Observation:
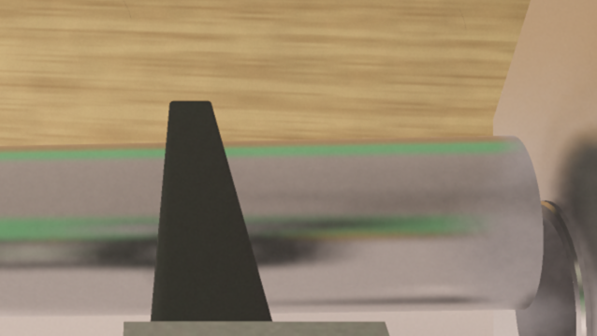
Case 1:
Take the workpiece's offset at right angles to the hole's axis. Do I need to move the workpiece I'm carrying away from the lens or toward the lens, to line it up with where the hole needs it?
I need to move it away from the lens.

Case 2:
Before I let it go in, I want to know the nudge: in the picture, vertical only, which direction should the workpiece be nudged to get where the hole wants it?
Down
